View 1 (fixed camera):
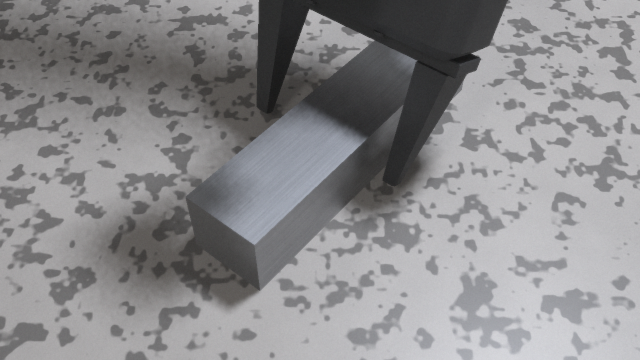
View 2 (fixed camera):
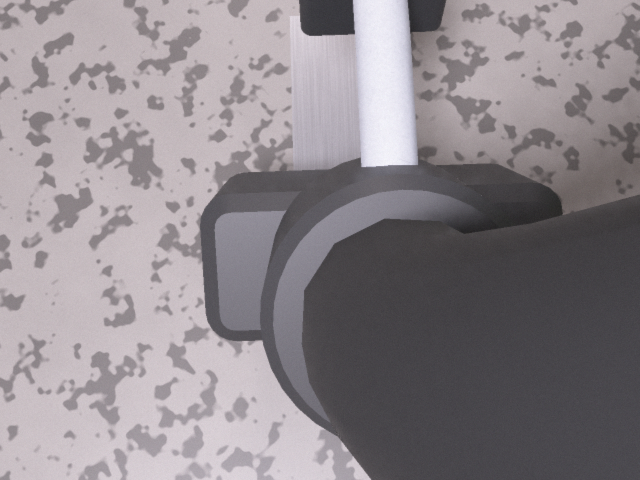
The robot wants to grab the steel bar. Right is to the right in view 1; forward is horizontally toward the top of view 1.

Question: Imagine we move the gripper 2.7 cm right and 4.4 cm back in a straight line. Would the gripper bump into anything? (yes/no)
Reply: yes
